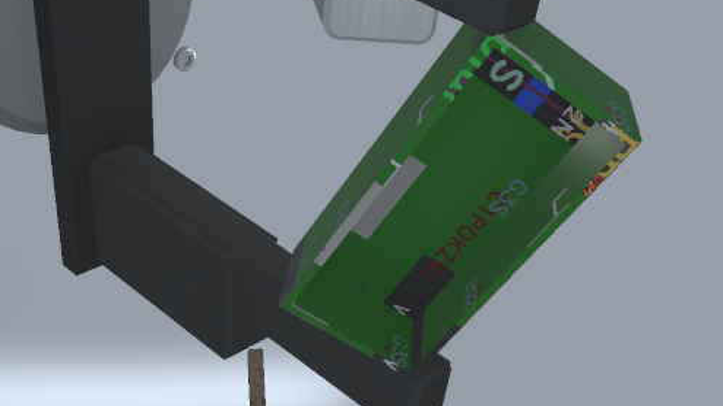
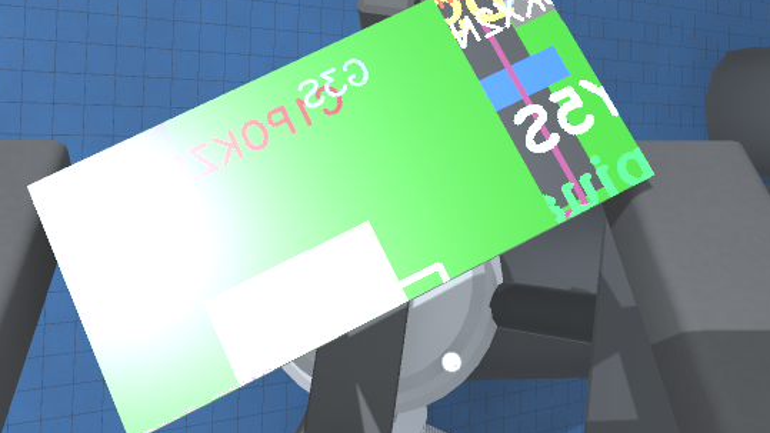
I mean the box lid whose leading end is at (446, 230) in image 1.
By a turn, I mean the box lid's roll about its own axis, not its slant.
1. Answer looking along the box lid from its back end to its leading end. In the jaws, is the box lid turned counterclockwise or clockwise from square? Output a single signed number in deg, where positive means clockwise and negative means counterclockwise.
-26.2
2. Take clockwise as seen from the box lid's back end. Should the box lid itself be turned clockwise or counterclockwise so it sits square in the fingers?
Clockwise
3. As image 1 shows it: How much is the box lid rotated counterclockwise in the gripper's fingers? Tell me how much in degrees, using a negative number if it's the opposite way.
-26.2
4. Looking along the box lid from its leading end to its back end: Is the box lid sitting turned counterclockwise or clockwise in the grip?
Clockwise
